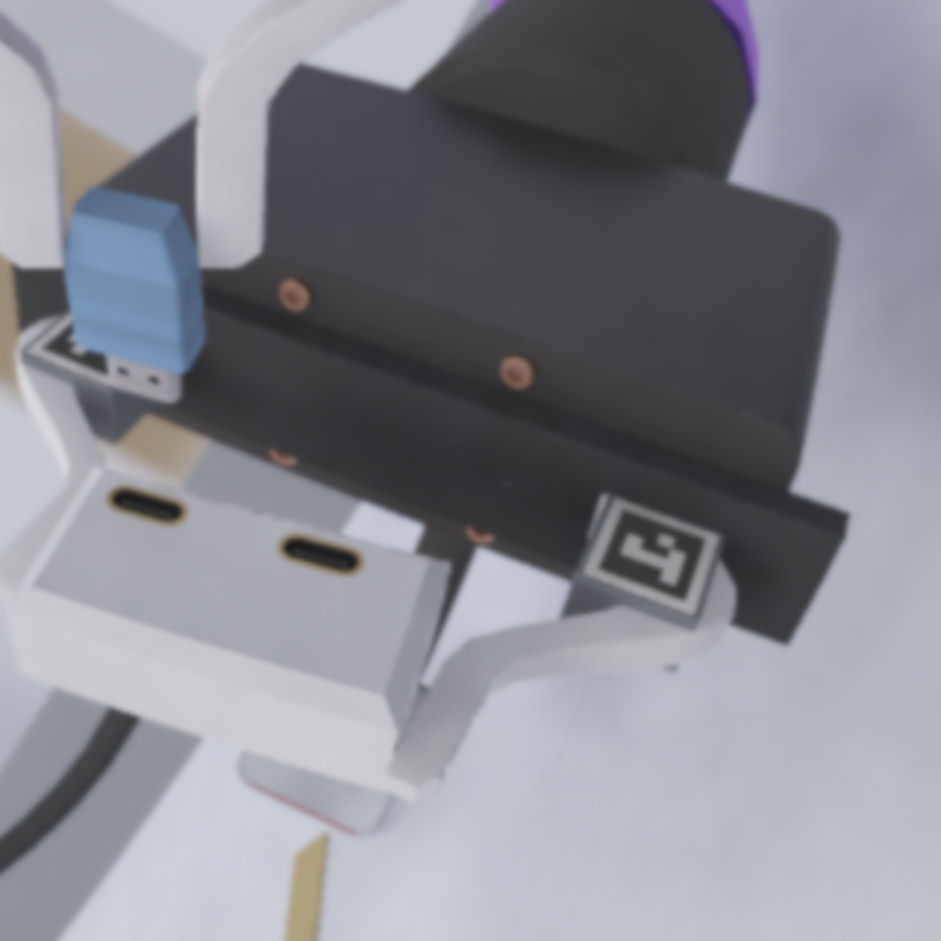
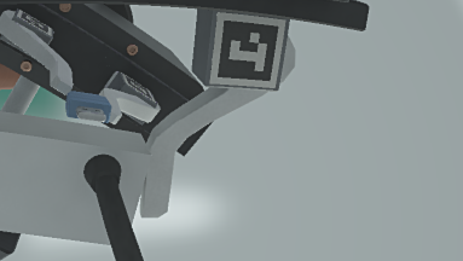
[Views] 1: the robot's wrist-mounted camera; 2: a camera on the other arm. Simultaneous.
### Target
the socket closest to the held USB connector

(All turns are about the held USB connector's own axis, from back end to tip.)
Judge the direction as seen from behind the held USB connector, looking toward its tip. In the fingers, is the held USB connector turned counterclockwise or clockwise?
Clockwise
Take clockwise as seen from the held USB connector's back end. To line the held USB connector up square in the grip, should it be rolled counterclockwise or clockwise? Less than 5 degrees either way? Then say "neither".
Counterclockwise
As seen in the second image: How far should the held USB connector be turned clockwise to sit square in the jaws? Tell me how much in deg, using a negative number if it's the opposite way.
24
